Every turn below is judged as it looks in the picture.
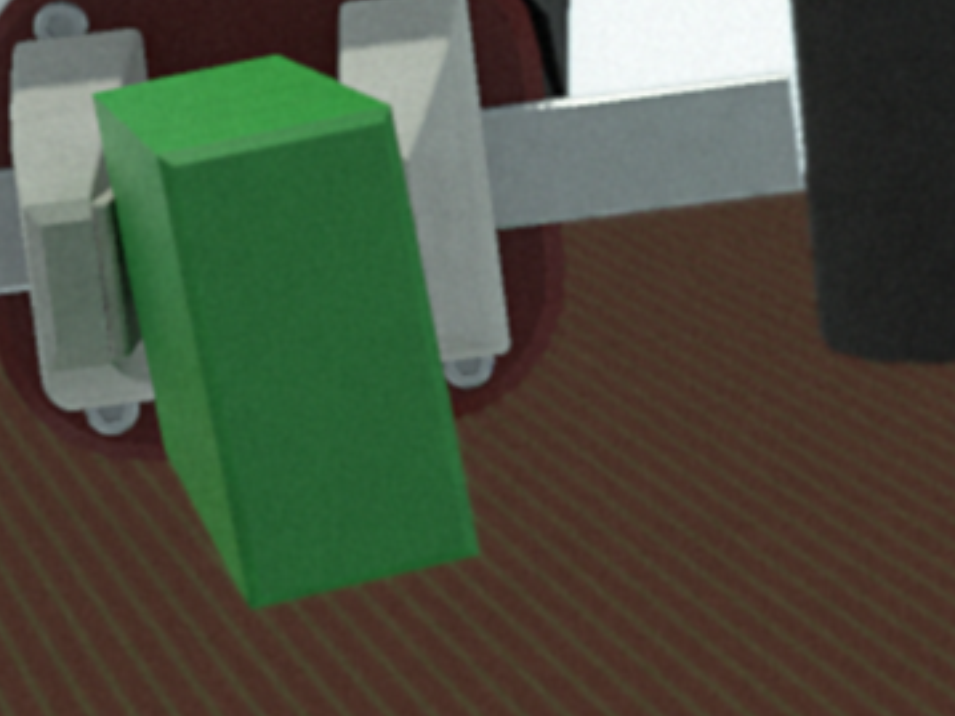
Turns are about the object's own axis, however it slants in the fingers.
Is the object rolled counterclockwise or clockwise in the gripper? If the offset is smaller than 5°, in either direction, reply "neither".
neither
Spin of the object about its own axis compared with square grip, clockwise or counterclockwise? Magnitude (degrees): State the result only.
Counterclockwise, 4°
